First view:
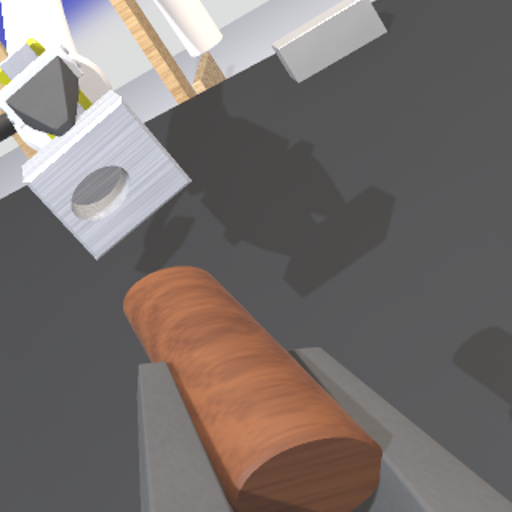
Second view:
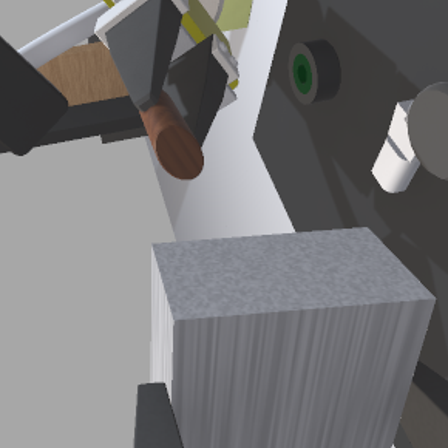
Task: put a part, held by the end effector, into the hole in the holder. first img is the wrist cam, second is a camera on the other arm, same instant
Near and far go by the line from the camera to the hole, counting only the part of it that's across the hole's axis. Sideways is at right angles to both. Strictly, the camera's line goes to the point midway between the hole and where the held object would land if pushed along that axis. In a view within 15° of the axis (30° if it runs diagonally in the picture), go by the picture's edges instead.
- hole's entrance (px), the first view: (100, 193)
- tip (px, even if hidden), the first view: (170, 296)
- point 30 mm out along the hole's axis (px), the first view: (119, 229)
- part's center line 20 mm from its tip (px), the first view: (214, 355)
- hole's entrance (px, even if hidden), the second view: (255, 303)
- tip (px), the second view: (179, 154)
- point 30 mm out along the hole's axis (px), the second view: (210, 214)
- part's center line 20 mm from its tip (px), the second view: (168, 131)
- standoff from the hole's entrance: 67.4 mm
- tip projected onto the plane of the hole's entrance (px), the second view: (258, 313)
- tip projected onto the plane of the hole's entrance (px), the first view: (108, 190)
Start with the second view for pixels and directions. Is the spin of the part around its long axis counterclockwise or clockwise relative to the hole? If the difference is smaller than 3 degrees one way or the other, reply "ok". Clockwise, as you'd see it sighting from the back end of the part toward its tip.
clockwise
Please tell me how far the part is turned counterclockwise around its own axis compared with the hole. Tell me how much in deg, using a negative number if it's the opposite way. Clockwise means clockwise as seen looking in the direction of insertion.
-32
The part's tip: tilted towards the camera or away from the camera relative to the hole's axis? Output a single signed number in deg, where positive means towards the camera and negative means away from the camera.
4
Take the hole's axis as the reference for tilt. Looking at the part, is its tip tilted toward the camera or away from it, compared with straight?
toward
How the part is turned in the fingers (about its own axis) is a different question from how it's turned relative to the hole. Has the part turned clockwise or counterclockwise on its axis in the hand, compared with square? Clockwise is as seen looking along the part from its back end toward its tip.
counterclockwise
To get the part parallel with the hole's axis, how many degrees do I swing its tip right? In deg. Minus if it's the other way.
0
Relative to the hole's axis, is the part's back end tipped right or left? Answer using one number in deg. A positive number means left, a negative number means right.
0
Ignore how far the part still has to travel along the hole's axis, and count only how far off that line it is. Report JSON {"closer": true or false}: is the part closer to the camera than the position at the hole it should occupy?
{"closer": false}
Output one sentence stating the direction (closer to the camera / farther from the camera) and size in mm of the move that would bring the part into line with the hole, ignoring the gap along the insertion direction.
Move it 2.5 mm closer to the camera.
